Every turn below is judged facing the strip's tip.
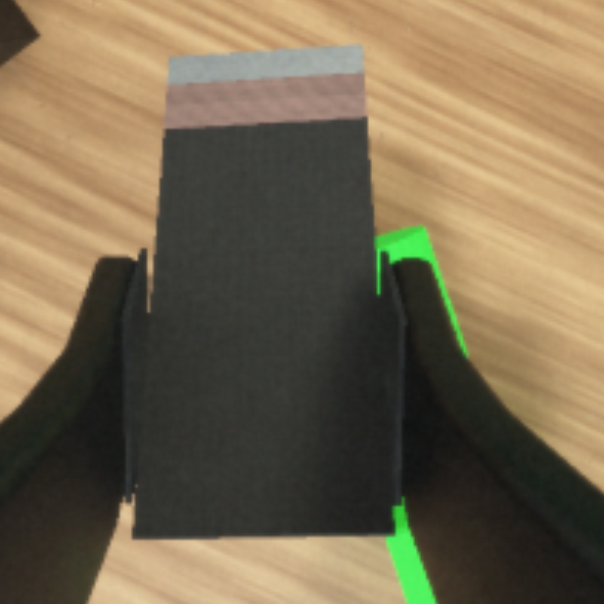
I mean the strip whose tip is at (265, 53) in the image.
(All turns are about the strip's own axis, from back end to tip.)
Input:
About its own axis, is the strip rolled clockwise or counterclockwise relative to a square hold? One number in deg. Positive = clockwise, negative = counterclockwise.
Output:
7
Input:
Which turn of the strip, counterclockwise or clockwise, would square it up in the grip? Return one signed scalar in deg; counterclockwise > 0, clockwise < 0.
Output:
7
